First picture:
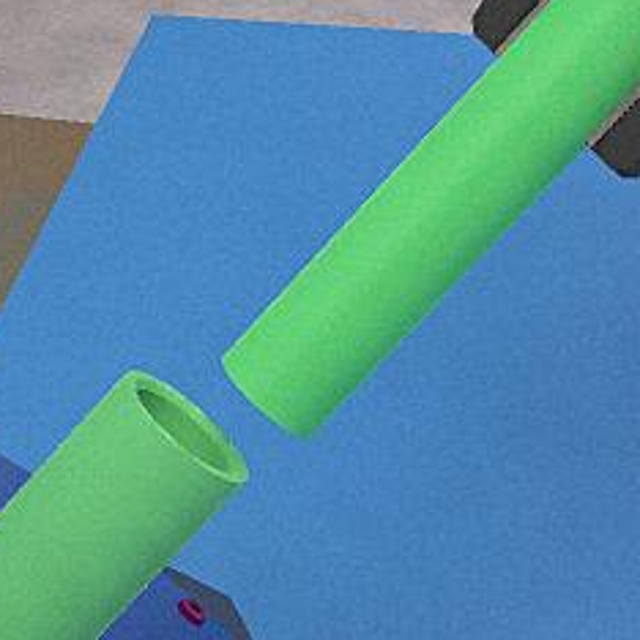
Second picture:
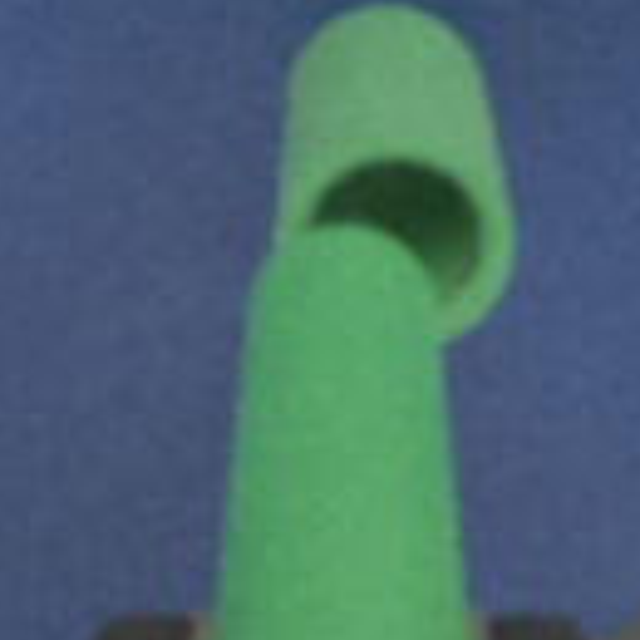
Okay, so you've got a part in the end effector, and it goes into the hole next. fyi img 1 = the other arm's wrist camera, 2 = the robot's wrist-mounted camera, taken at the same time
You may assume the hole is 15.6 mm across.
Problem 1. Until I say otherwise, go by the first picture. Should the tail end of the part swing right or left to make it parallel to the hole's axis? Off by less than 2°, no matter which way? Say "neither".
neither
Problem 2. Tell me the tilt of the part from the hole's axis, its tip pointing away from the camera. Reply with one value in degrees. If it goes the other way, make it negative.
0
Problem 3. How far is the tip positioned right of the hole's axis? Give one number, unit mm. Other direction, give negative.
5.0
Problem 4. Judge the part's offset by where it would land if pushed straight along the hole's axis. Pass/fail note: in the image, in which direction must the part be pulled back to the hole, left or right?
Left
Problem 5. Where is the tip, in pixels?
(267, 397)
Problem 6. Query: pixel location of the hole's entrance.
(187, 426)
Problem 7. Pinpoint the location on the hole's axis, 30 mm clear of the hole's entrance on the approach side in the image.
(342, 258)
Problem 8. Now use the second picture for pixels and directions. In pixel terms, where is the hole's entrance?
(394, 246)
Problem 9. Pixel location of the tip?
(342, 309)
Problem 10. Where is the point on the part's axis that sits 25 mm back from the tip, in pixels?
(341, 439)
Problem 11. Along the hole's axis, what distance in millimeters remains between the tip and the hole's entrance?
10.0 mm
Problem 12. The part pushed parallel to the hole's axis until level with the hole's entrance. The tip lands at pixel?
(342, 266)
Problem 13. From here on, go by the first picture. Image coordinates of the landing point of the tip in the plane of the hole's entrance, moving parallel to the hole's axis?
(216, 451)
